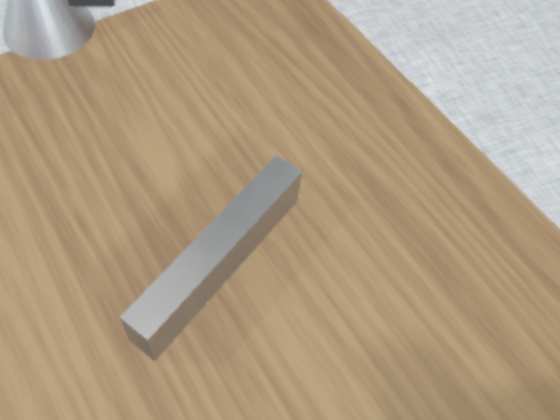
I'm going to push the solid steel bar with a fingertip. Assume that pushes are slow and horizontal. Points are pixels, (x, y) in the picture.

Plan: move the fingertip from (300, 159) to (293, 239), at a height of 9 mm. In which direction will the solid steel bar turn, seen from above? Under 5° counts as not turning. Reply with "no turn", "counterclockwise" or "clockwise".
clockwise
